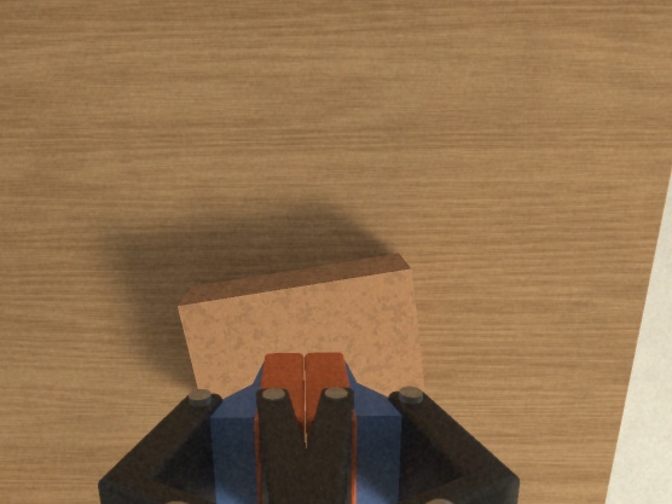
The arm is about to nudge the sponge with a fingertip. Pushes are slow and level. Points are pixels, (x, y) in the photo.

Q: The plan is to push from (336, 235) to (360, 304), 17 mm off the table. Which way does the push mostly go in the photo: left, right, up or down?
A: down

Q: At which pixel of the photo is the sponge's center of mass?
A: (305, 344)

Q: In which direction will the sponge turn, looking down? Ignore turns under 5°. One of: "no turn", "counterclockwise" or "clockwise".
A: clockwise
